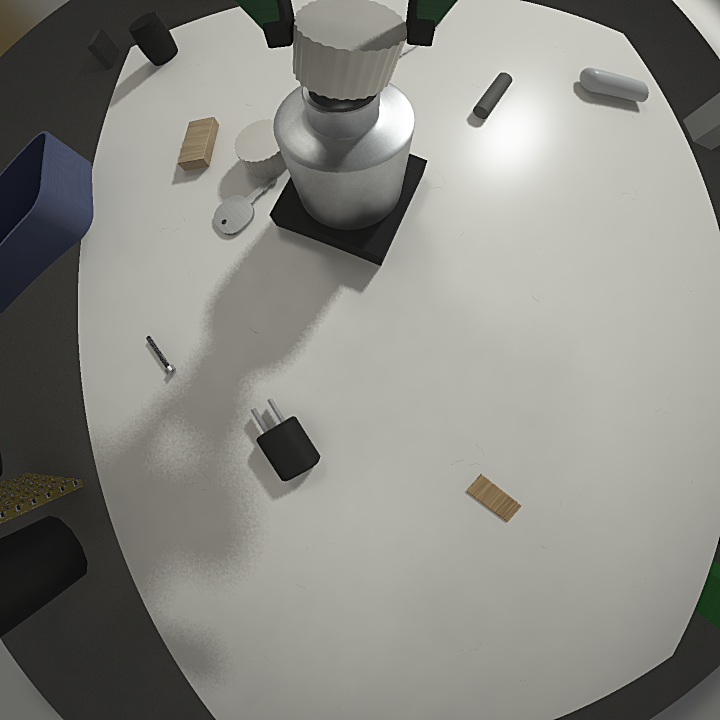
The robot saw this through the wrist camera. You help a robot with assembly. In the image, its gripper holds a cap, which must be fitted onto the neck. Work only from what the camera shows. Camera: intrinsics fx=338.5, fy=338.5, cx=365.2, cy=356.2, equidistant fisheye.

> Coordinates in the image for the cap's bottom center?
(342, 67)
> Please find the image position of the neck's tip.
(340, 86)
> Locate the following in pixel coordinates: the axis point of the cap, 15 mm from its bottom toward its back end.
(348, 39)
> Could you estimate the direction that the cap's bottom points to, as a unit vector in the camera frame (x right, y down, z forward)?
[-0.18, 0.00, 0.98]
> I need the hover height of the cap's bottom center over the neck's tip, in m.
0.0104
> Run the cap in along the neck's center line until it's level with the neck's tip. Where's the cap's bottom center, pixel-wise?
(344, 85)
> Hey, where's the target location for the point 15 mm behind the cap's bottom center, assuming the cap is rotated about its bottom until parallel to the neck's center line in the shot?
(340, 39)
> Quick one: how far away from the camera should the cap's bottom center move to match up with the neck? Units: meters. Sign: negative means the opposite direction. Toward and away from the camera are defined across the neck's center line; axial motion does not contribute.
-0.0008
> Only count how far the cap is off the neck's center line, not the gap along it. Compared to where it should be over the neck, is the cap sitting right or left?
right
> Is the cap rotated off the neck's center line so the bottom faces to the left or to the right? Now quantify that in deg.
10.2° left
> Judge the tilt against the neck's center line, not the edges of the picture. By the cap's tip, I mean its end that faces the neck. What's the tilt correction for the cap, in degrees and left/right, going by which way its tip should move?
10.2° right
